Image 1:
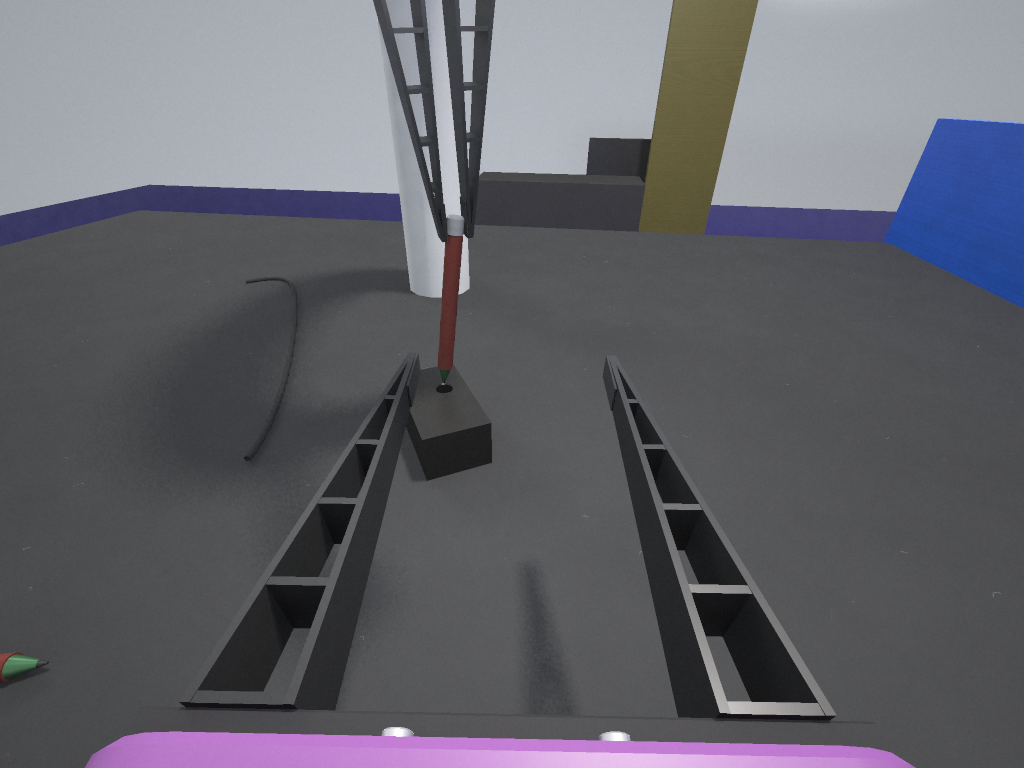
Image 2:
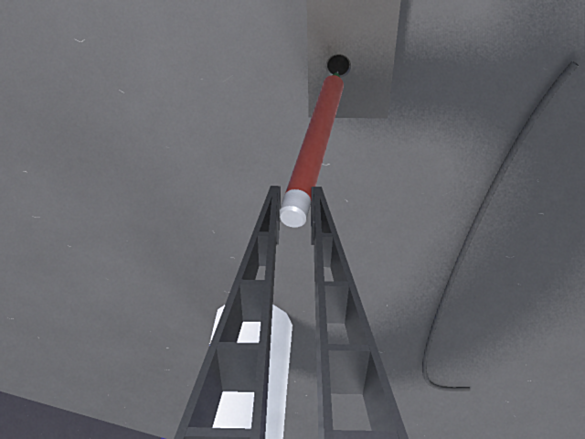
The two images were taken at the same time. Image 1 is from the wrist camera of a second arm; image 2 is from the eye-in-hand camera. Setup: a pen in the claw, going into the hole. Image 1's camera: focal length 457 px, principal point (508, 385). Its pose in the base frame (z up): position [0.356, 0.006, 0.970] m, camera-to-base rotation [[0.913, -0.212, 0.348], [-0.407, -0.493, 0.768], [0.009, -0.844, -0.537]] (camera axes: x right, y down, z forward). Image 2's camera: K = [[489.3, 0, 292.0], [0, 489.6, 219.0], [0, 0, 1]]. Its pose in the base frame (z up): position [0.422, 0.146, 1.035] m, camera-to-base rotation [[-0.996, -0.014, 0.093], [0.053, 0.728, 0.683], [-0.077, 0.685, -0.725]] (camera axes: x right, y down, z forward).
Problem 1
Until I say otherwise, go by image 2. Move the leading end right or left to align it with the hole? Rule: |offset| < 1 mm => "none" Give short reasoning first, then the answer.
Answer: Leading end at (337, 72), hole at (338, 66)
Gap along the axis ≈ 2.4 mm
Pushed straight in, it lands at (337, 70)
Its miss has a component of 0.9 px left
Scale that way ≈ 2.01 px/mm
Offset = 0.9 / 2.01 = 0.4 mm
Answer: none

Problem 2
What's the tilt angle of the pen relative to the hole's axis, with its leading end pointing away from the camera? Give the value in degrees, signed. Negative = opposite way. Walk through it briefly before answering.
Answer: If it were straight, the pen would be seen about 27° from end-on
It's seen about 28° from end-on
Its back end leans 28 - 27 = 1° away from the camera, so its leading end points towards the camera
Answer: -1

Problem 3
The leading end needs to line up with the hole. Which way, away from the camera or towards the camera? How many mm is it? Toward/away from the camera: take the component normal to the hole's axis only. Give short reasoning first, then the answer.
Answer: Image 2: leading end at (337, 72), hole at (338, 66)
Image 1: leading end at (443, 383), hole at (444, 388)
Let g be the gap along the axis, d the offset away from image 2's camera, and s the offset to the right in image 2
s ≈ -0.4 mm
In image 2 it looks 3.0 mm out along the axis: 0.44 g + 0.9 d = 3.0
In image 1 it looks 3.2 mm out along the axis: 0.84 g + 0.52 d - 0.13 s = 3.2
Solving: g = 2.4 mm, d = 2.2 mm
Answer: 2.2 mm towards
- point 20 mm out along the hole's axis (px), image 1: (442, 362)
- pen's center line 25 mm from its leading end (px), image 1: (446, 349)
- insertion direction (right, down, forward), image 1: [-0.01, 0.84, 0.54]
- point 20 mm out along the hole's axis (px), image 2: (337, 85)
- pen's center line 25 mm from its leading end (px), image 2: (329, 97)
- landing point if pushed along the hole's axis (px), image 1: (444, 386)

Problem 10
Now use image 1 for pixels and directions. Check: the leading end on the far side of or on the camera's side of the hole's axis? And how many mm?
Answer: 2.2 mm to the far side

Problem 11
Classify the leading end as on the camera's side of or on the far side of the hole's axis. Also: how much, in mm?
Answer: 2.2 mm to the far side
